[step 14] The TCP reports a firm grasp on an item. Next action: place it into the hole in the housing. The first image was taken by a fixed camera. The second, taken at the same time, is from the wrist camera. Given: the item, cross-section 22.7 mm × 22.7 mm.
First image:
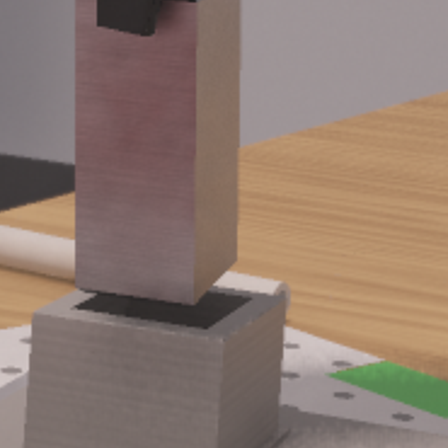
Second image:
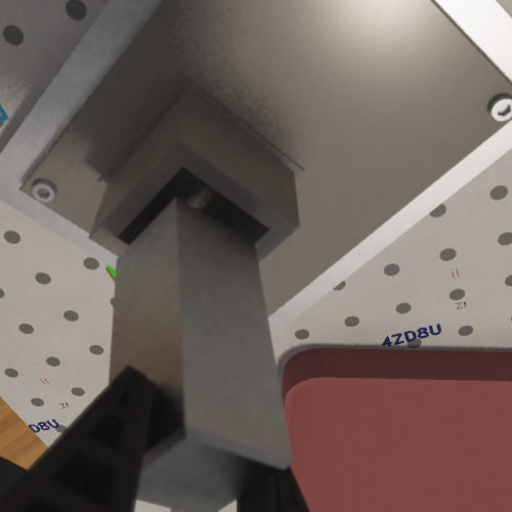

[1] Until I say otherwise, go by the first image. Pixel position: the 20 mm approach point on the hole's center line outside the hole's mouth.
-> (172, 194)
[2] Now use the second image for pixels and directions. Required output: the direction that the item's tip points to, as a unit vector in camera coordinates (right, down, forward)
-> [-0.11, -0.67, 0.73]
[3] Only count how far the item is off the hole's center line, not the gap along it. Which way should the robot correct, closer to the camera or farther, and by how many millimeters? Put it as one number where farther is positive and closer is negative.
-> -1.3 mm
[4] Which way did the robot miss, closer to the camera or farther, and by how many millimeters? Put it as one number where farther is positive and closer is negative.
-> +1.3 mm
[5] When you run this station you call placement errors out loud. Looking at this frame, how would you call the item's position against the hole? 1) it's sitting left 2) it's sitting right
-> 1
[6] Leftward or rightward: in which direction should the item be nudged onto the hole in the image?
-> Rightward
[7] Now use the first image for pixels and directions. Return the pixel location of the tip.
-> (158, 279)
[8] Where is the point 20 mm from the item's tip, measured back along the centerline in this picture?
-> (158, 175)
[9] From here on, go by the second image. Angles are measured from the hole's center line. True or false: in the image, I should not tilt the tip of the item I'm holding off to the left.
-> True
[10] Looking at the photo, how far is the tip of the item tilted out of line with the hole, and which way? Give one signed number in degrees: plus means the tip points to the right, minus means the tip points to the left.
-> -8°
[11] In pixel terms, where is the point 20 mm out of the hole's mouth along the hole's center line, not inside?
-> (185, 289)
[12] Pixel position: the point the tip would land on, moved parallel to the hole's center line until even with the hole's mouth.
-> (187, 237)
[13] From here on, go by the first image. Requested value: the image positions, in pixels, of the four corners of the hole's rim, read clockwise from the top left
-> (70, 308), (127, 279), (254, 297), (206, 329)
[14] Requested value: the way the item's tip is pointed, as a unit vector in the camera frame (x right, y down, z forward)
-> [-0.02, 0.99, 0.17]
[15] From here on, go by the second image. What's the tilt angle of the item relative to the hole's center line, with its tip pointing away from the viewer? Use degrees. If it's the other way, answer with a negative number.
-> -5
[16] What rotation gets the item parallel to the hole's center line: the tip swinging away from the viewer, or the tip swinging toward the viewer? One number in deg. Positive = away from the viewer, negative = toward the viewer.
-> 5
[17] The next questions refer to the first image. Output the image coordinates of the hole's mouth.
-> (164, 302)
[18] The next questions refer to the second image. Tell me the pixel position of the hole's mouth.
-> (193, 233)
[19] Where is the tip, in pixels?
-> (185, 247)
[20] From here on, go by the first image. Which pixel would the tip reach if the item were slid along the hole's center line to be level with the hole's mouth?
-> (156, 301)
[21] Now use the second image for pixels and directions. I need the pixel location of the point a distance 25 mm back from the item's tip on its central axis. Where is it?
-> (190, 331)
